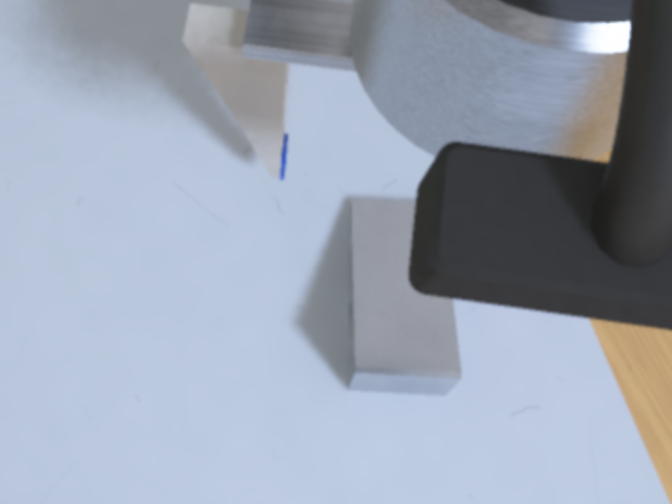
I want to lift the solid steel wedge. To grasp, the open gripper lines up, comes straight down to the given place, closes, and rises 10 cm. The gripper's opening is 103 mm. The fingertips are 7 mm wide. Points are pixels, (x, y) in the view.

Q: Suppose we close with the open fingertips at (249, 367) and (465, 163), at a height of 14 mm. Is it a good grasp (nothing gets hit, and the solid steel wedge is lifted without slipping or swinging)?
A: No
